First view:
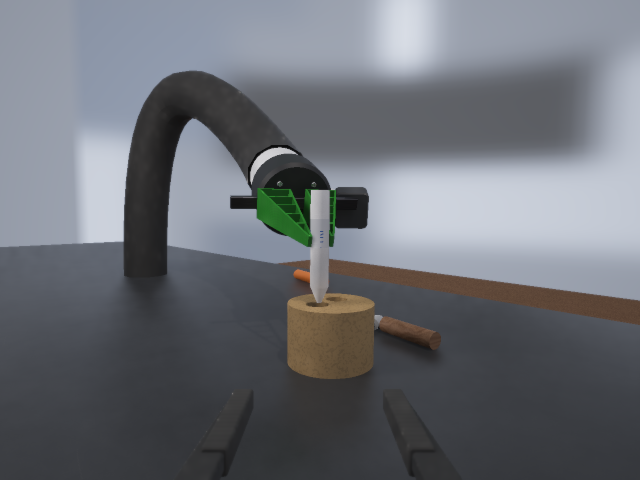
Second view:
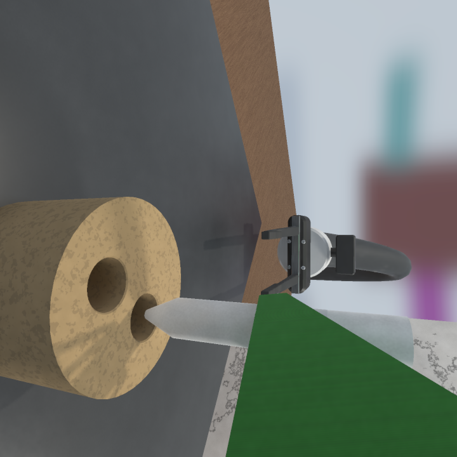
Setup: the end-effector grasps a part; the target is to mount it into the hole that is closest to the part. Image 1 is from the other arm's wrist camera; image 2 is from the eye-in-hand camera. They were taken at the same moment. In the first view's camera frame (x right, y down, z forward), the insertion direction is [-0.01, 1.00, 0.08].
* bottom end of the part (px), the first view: [319, 302]
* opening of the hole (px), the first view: [317, 304]
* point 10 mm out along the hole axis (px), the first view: [317, 292]
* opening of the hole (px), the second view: [146, 316]
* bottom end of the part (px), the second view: [147, 314]
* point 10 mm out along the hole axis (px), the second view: [167, 319]
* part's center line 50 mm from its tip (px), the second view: [272, 327]
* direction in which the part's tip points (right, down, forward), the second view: [-0.94, 0.00, 0.34]
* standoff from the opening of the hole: 1.2 mm
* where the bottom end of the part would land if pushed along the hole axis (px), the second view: [144, 313]
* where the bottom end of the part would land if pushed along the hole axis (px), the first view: [319, 303]

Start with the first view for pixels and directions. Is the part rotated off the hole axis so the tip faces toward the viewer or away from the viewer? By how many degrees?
0°

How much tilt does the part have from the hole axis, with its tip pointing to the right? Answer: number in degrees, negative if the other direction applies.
0

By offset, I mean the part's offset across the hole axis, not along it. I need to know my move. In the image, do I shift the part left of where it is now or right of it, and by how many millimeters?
Left of it, 1.4 mm
